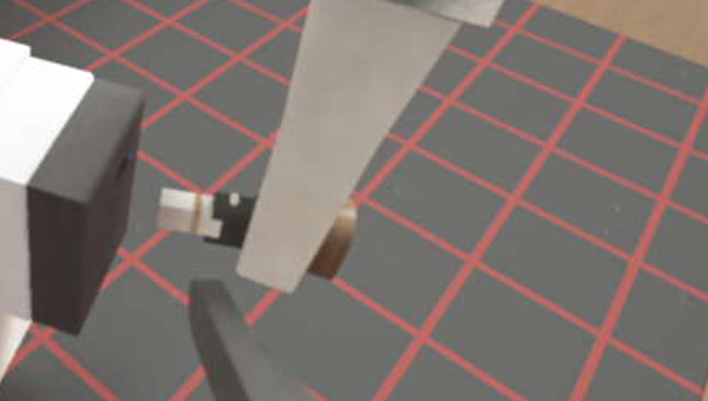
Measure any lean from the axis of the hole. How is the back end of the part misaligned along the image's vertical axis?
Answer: Tilted up

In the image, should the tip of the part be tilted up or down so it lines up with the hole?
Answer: up

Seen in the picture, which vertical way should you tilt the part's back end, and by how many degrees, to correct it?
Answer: Down, 7°

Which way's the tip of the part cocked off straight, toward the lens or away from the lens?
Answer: Toward

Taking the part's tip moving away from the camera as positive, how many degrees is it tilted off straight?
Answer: -8°

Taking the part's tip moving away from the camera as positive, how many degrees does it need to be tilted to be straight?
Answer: 8°

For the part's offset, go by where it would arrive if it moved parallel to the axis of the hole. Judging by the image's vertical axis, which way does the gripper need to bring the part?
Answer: Up

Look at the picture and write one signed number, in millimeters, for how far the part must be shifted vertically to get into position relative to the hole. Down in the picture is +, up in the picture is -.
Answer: -5.2 mm
